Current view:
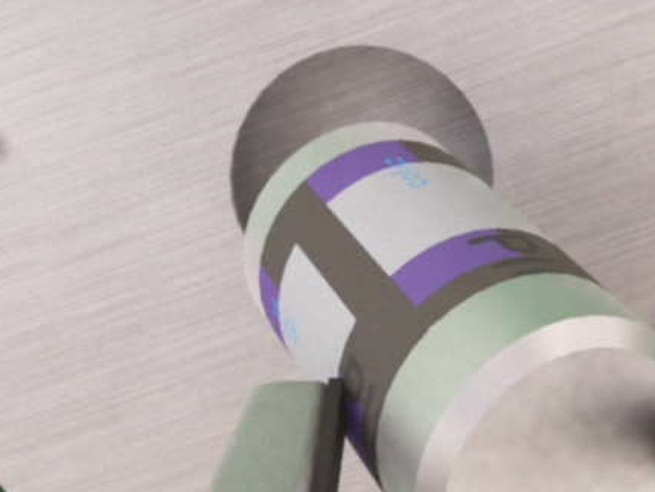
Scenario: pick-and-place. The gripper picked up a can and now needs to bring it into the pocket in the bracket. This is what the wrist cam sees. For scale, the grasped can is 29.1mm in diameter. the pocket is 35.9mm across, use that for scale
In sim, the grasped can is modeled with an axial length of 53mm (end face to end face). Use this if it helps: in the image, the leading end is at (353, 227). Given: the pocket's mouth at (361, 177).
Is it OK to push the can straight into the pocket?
No. Swing the can's rear end 27° to the left and 17° toward the top of the picture, pivoting on its leading end. Move the can 4.1 mm toward the top of the picture. Then slide it straight in.
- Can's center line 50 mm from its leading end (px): (555, 455)
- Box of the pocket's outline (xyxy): [230, 45, 493, 309]
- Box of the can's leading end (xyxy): [254, 132, 445, 320]
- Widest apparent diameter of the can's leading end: 208 px
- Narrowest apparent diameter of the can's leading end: 170 px
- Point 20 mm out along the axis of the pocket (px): (345, 194)
